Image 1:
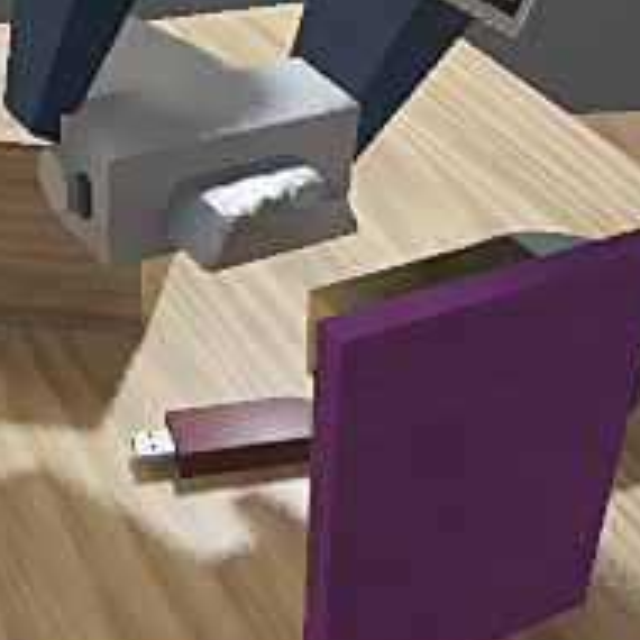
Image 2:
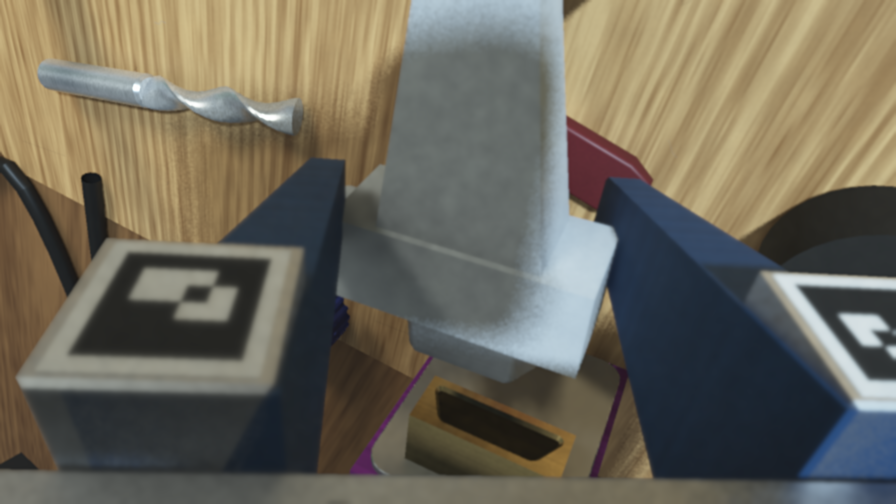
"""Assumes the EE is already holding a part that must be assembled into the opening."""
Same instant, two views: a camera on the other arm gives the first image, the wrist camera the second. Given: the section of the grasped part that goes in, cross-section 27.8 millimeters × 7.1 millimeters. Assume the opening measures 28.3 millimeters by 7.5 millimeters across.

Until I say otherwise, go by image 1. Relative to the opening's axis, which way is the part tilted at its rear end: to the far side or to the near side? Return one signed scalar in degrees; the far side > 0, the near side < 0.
-5

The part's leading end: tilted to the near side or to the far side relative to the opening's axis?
far side

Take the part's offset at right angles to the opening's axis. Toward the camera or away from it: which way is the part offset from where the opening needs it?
Toward

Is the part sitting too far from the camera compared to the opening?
No

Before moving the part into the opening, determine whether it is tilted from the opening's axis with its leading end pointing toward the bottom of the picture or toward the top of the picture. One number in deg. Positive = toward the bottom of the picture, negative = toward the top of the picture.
+2

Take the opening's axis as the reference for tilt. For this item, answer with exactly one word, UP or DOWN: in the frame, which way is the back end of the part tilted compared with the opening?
UP
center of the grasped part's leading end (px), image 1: [288, 232]
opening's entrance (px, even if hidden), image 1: [408, 302]
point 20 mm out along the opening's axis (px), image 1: [333, 241]
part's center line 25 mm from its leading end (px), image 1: [201, 154]
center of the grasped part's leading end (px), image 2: [465, 354]
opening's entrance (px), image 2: [492, 425]
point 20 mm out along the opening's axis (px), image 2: [507, 360]
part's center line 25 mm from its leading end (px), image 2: [471, 255]
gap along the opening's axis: 20.3 mm
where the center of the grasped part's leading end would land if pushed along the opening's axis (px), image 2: [454, 421]
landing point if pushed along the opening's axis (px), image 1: [364, 295]
